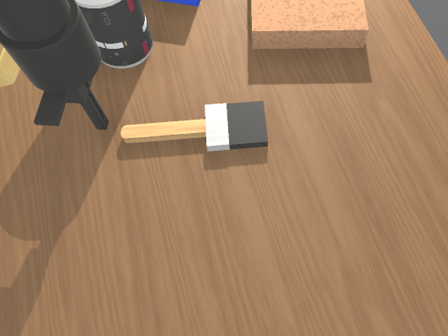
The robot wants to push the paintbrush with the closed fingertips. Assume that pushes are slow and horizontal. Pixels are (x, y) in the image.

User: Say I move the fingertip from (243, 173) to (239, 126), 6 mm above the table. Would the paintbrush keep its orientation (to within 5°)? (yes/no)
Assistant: no
